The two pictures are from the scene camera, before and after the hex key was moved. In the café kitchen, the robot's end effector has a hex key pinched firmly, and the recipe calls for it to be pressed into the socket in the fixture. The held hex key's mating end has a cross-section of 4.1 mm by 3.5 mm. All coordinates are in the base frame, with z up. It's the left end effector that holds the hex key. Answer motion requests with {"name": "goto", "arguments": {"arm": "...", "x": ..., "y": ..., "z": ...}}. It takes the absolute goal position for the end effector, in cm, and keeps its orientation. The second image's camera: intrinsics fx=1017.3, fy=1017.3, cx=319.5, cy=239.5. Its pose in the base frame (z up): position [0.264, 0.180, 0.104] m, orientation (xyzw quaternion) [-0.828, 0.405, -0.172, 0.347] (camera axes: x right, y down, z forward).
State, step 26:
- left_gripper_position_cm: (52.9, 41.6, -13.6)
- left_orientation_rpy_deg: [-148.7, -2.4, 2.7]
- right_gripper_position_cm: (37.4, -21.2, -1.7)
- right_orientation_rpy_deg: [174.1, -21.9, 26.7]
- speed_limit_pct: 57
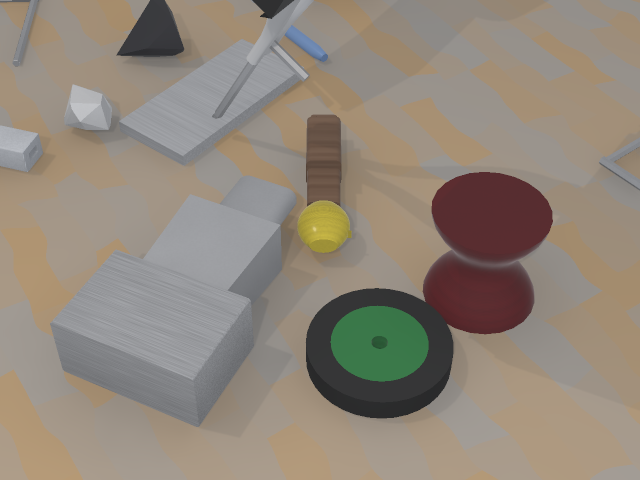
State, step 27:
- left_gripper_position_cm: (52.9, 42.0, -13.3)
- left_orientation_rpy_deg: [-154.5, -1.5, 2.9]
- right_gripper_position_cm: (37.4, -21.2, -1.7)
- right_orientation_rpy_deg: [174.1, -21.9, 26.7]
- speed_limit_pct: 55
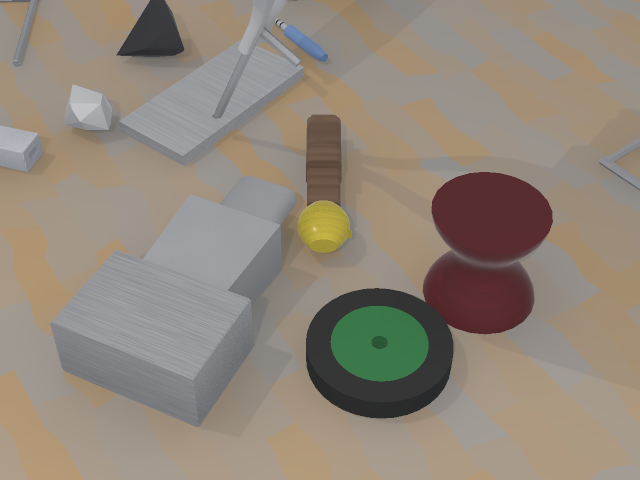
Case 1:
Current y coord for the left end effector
42.0

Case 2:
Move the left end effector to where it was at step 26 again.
{"name": "goto", "arguments": {"arm": "left", "x": 52.9, "y": 41.6, "z": -13.6}}
